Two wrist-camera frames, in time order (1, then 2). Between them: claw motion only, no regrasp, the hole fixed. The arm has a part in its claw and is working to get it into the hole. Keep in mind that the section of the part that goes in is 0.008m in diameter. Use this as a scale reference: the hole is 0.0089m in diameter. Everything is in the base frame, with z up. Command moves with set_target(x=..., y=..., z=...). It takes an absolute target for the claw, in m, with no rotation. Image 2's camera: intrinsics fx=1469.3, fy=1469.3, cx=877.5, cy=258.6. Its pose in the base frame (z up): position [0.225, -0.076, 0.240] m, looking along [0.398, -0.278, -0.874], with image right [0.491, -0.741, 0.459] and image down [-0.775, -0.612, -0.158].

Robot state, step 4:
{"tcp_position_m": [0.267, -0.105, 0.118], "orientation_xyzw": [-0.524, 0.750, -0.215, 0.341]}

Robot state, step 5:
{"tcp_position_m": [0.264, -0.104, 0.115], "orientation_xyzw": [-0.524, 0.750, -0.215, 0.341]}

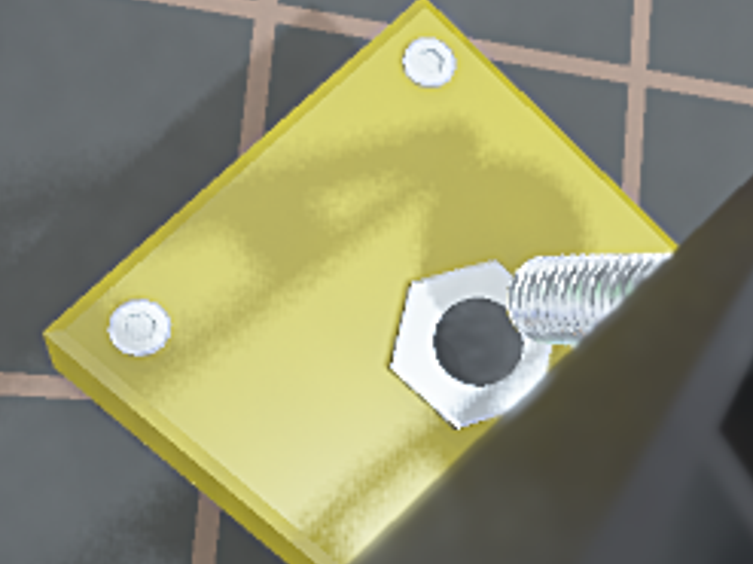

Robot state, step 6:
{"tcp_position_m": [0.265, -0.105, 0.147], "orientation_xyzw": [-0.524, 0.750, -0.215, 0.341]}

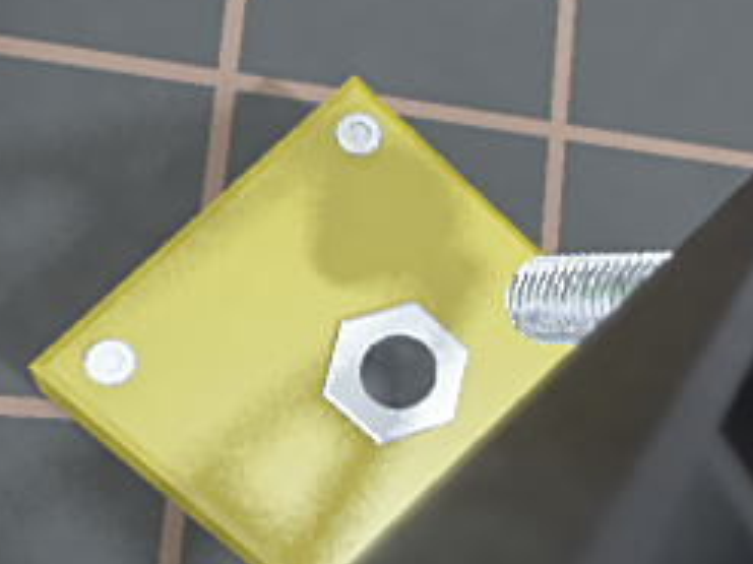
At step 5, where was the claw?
[0.264, -0.104, 0.115]
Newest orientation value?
[-0.524, 0.750, -0.215, 0.341]
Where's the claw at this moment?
[0.265, -0.105, 0.147]
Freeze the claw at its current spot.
set_target(x=0.265, y=-0.105, z=0.147)
